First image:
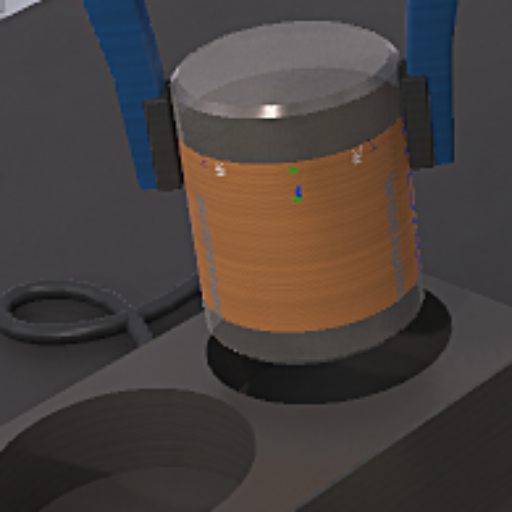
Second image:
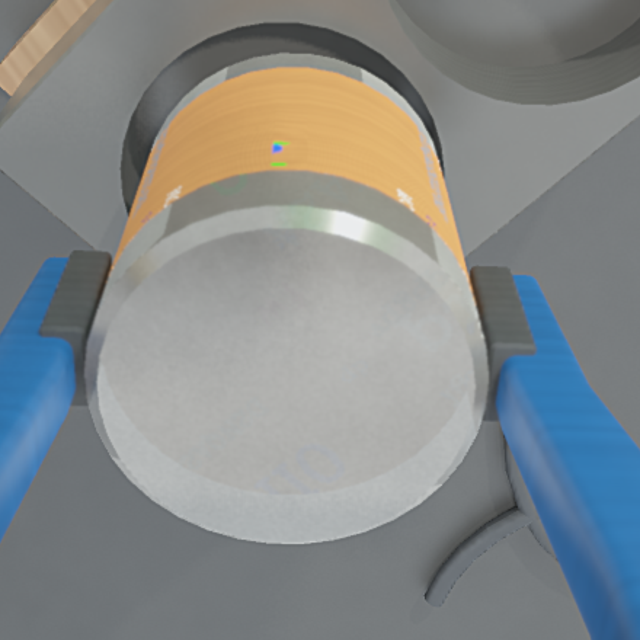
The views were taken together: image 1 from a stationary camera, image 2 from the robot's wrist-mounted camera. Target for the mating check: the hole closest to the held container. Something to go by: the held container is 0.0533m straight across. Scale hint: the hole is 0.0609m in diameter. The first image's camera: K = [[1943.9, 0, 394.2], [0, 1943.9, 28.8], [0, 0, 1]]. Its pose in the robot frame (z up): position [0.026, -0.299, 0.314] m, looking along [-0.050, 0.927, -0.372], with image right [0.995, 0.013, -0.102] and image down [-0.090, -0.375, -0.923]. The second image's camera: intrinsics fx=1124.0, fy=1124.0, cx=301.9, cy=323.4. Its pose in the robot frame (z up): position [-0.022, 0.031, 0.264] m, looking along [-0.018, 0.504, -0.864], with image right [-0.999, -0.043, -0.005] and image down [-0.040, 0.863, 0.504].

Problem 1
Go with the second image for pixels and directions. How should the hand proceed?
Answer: It's lined up and straight, so push it straight in.
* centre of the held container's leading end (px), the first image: (315, 309)
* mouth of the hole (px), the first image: (329, 335)
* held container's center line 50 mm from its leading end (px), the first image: (291, 124)
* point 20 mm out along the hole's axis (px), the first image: (319, 264)
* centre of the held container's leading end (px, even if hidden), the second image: (293, 194)
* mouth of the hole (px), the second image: (282, 183)
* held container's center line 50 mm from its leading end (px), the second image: (288, 335)
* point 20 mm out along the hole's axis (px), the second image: (280, 229)
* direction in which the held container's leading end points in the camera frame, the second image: [0.01, -0.50, 0.86]
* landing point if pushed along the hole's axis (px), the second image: (294, 176)
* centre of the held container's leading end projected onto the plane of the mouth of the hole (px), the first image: (319, 339)
